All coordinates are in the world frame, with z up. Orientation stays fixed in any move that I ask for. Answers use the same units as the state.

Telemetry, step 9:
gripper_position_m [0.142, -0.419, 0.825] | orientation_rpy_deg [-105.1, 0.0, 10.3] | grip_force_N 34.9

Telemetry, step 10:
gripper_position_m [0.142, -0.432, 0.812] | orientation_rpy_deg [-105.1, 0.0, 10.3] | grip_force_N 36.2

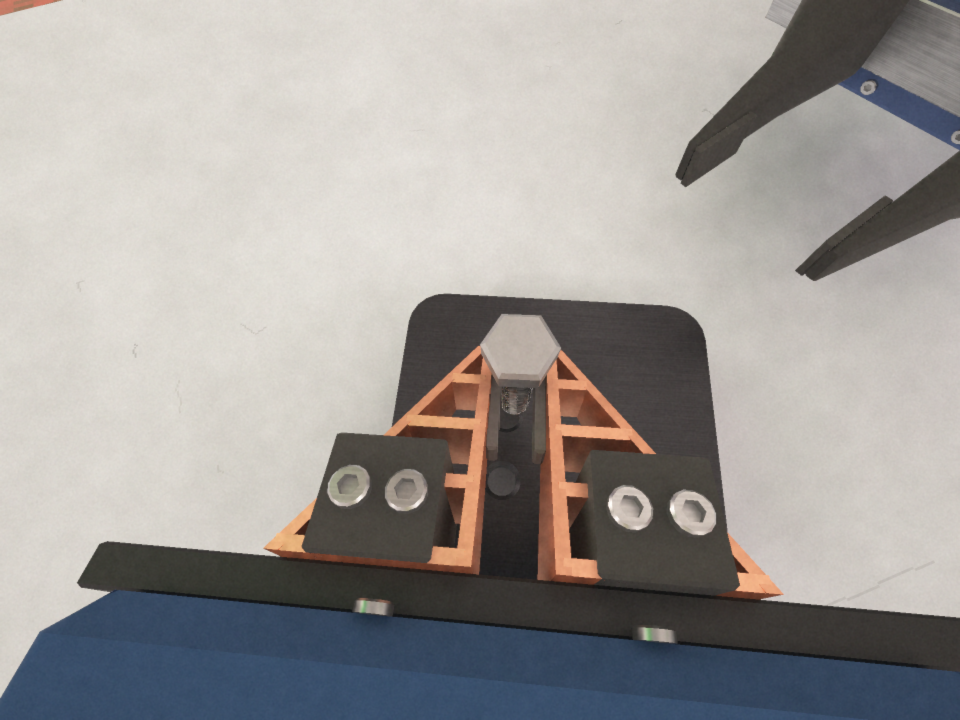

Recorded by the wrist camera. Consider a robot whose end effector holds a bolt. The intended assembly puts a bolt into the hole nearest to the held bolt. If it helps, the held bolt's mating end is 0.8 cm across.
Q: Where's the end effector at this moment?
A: [0.142, -0.432, 0.812]

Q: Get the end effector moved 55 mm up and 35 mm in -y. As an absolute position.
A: [0.142, -0.467, 0.867]

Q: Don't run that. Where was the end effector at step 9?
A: [0.142, -0.419, 0.825]
